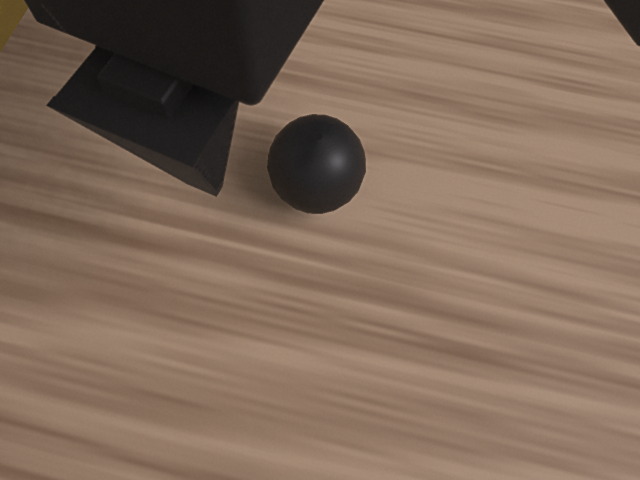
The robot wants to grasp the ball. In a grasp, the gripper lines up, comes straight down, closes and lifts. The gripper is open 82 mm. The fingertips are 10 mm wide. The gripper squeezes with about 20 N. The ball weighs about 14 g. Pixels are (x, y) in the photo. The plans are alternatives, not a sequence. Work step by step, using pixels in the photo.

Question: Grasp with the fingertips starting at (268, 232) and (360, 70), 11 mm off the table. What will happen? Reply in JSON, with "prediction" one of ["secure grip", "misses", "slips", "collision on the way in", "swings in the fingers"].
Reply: Way in: clear.
The fingers overlap it by 25 mm from their tips.
Width at the pads: 35 mm
Once gripped, the pads press on it head-on.
Weight: about 14 g
Center of mass: (316, 164), 5 mm horizontally from the middle of where it's gripped
The pads can hold that.
Answer: {"prediction": "secure grip"}

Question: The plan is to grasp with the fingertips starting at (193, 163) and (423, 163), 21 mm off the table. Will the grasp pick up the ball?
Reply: Way in: clear.
The fingers overlap it by 14 mm from their tips.
Width at the pads: 34 mm
Once gripped, the pads press on it about 10° from head-on.
Weight: about 14 g
Center of mass: (316, 164), 2 mm horizontally from the middle of where it's gripped
The pads can hold that.
Answer: Yes.

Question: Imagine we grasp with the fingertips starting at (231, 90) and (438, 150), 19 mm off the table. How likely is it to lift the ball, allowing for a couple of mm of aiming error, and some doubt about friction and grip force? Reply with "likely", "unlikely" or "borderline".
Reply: Way in: clear.
The fingers overlap it by 8 mm from their tips.
They meet a corner or a slope.
That's too steep for friction to hold.
Answer: unlikely

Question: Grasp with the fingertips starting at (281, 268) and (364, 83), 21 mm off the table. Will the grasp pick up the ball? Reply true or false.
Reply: Way in: clear.
The fingers overlap it by 14 mm from their tips.
Width at the pads: 34 mm
Once gripped, the pads press on it about 10° from head-on.
Weight: about 14 g
Center of mass: (316, 164), 4 mm horizontally from the middle of where it's gripped
The pads can hold that.
Answer: true

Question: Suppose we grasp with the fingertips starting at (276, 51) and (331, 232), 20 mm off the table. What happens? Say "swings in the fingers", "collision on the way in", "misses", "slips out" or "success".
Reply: Way in: clear.
The fingers overlap it by 16 mm from their tips.
Width at the pads: 34 mm
Once gripped, the pads press on it about 10° from head-on.
Weight: about 14 g
Center of mass: (316, 164), 2 mm horizontally from the middle of where it's gripped
The pads can hold that.
Answer: success
